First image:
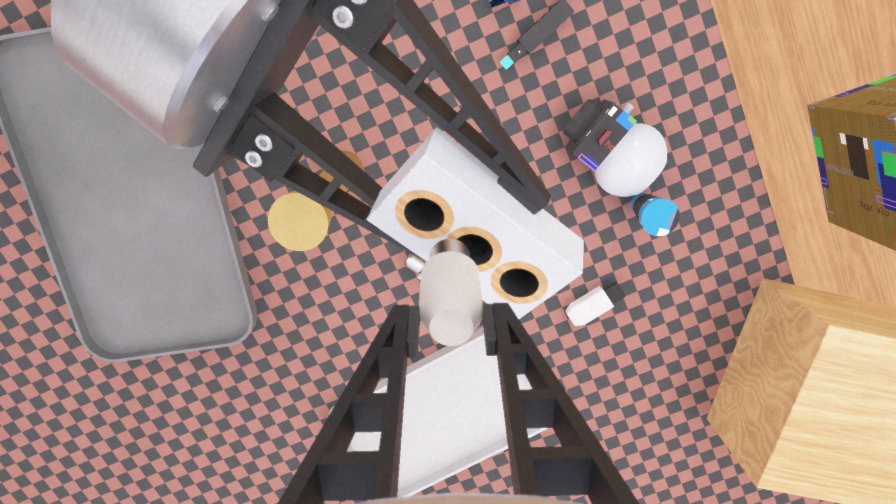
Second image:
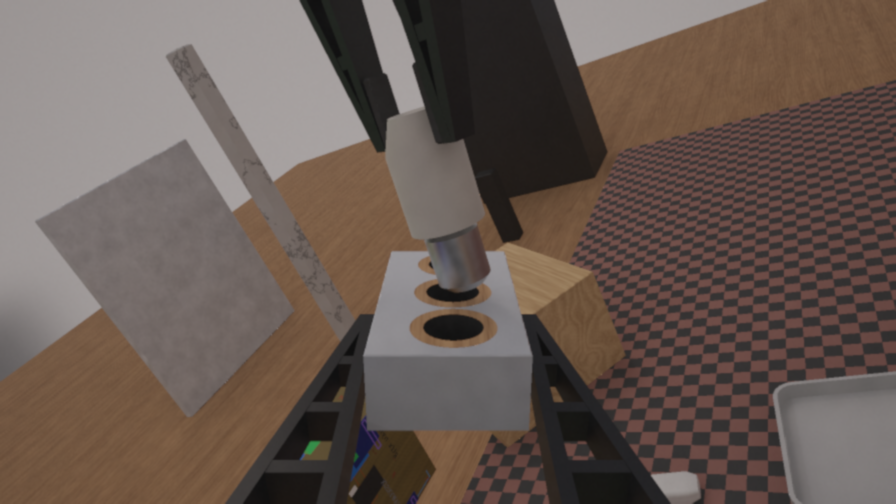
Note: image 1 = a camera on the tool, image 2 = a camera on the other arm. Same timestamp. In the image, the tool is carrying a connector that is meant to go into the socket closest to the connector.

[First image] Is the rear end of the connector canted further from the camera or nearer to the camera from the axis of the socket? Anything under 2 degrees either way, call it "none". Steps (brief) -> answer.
If it were straight, the connector would be seen about 41° from end-on
It's seen about 27° from end-on
Its rear end leans 41 - 27 = 14° nearer to the camera, so its tip points further from the camera
So: nearer

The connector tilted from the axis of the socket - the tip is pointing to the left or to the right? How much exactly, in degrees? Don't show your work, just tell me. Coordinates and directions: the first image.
left, 9 degrees
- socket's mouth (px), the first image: (472, 249)
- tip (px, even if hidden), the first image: (449, 253)
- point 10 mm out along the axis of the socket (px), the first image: (467, 272)
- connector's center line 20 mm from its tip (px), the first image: (450, 288)
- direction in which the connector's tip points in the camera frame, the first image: [-0.01, -0.46, 0.89]
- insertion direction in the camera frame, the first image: [0.19, -0.63, 0.75]
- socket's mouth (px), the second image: (452, 291)
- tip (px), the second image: (467, 283)
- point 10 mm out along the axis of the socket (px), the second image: (452, 250)
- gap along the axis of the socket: 4.2 mm
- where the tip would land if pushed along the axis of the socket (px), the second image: (466, 301)
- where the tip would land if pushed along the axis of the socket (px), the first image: (452, 245)

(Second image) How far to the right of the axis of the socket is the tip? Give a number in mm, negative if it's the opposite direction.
3.2

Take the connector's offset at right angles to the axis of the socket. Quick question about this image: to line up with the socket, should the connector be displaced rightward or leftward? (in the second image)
It should be displaced leftward.

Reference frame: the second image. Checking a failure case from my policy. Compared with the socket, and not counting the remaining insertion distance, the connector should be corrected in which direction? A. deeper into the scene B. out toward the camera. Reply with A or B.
A
